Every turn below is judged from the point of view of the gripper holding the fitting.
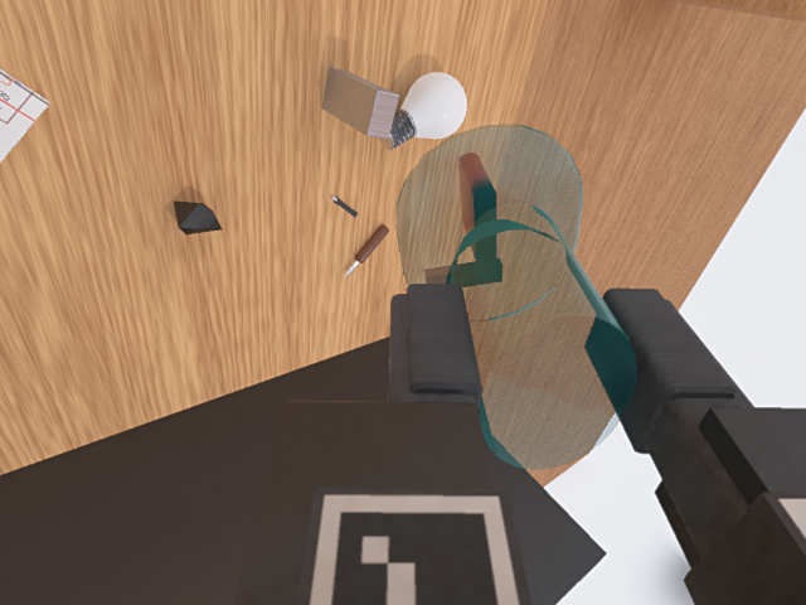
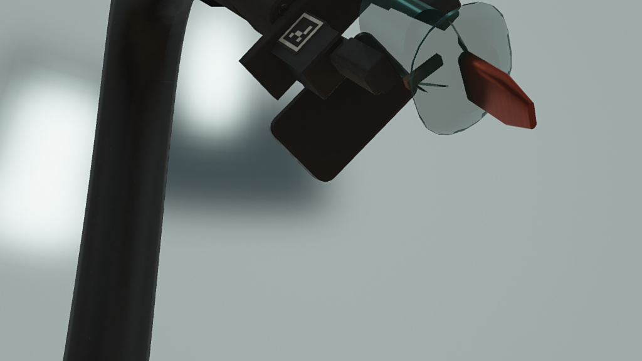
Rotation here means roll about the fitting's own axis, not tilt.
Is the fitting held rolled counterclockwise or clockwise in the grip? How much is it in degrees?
10 degrees counterclockwise
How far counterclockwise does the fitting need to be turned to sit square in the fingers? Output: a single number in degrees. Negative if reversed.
-10
